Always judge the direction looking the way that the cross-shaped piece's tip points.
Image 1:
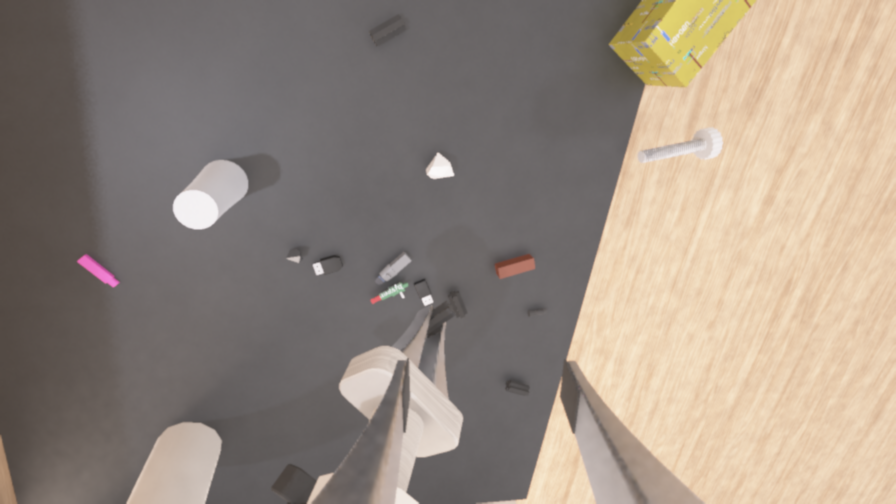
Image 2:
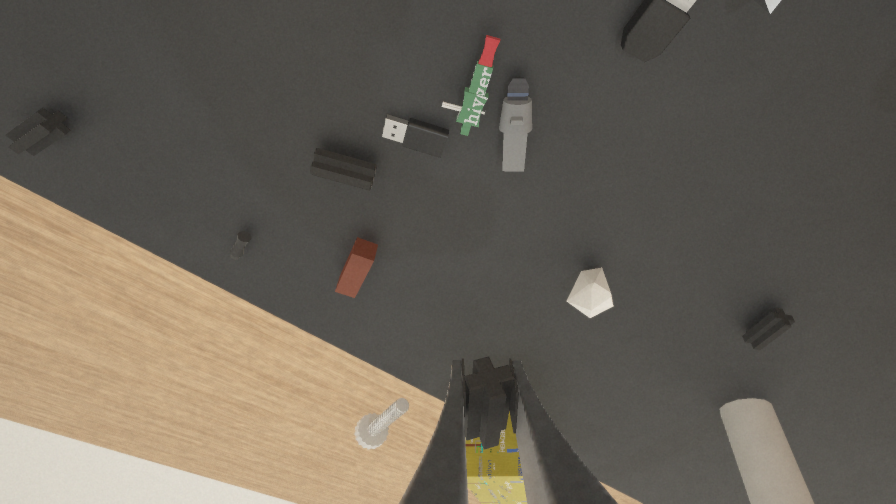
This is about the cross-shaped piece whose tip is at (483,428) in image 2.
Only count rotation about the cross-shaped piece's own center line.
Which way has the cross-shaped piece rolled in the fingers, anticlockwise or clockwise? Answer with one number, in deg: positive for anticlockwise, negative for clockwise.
17
